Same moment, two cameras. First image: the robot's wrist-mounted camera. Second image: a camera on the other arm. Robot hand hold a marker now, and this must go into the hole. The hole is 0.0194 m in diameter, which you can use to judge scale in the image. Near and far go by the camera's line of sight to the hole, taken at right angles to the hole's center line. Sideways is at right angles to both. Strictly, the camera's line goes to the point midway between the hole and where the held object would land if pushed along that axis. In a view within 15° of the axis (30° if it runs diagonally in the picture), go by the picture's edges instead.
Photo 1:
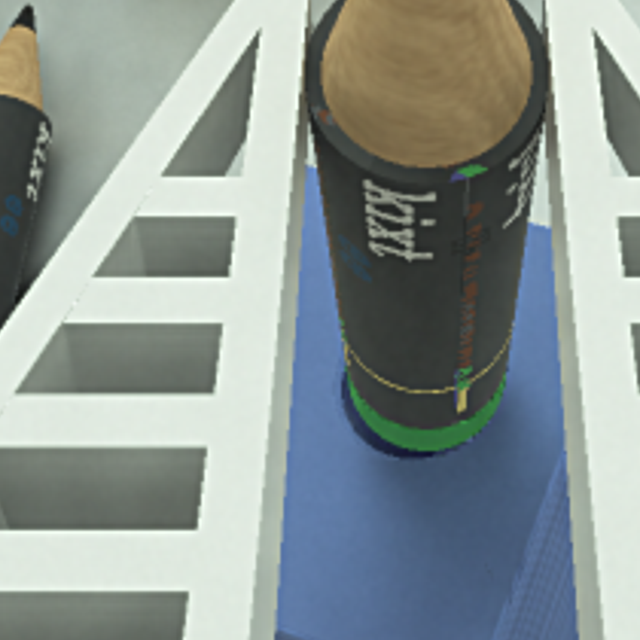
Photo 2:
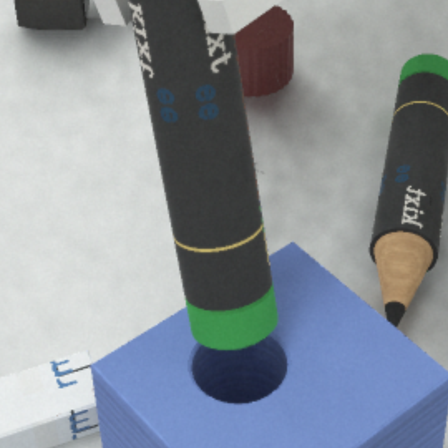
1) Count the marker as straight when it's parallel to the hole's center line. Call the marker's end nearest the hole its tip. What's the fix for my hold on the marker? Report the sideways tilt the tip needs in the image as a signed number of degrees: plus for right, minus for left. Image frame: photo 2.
-7°
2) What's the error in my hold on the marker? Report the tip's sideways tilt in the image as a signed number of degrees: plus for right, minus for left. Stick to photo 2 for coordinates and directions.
7°
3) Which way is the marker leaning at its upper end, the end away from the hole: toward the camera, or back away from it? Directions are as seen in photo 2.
Back away from it
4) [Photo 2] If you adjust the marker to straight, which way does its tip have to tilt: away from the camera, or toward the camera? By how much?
Away from the camera, 16 degrees
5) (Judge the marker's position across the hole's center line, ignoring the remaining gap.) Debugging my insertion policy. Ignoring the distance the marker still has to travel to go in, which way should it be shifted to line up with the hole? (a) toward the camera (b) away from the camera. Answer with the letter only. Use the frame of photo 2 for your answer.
a
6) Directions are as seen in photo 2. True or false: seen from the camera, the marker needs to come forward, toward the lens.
True
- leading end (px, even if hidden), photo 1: (426, 372)
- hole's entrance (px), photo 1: (419, 375)
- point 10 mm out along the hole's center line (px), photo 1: (398, 334)
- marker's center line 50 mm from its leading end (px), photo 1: (426, 199)
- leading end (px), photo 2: (235, 327)
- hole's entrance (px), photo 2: (239, 362)
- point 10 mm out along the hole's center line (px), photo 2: (238, 330)
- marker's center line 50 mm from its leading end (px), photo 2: (196, 103)
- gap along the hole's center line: 6.5 mm
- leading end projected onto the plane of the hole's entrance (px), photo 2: (236, 348)
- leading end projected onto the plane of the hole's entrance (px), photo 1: (439, 397)
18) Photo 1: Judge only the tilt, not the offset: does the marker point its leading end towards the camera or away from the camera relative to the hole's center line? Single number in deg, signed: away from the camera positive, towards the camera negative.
15
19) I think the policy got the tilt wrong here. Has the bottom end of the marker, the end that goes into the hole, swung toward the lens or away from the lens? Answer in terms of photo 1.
away
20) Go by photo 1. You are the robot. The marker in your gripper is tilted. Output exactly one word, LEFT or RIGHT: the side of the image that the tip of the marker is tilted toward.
LEFT
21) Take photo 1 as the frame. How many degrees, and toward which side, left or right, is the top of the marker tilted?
8 degrees, right
